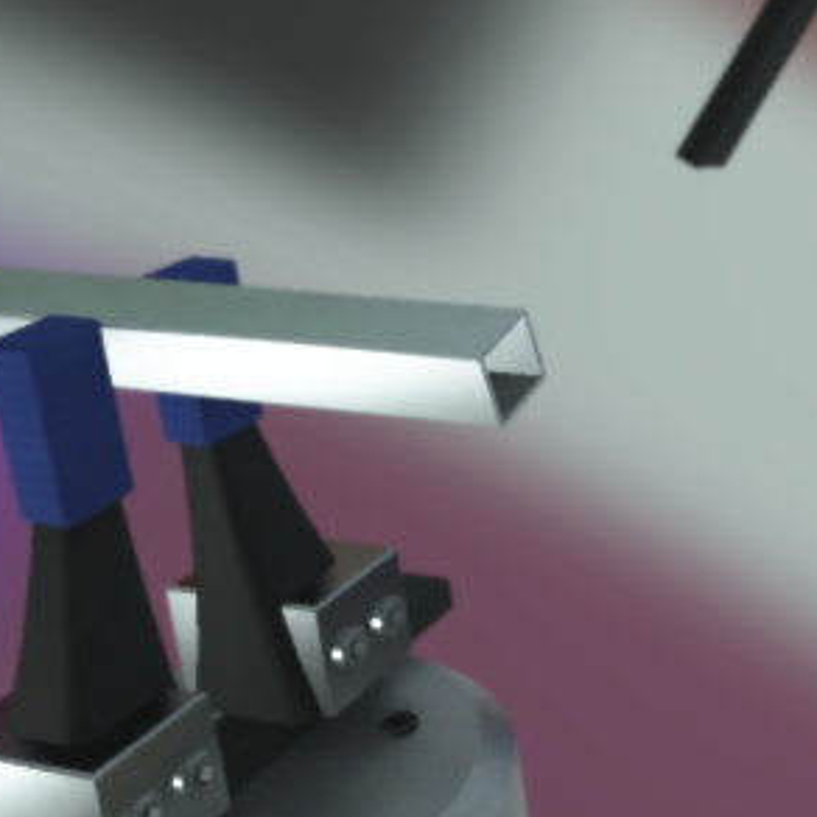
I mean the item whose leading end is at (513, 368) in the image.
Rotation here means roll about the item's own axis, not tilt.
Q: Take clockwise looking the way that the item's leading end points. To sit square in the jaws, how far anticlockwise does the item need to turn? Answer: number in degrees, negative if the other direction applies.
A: 14

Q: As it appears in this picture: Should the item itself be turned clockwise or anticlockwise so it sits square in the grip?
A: clockwise

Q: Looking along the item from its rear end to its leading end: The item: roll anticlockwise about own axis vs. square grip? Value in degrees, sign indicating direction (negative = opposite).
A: -14

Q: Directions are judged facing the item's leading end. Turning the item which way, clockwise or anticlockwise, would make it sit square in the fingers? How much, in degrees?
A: 14 degrees clockwise

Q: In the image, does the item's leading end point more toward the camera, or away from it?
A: toward
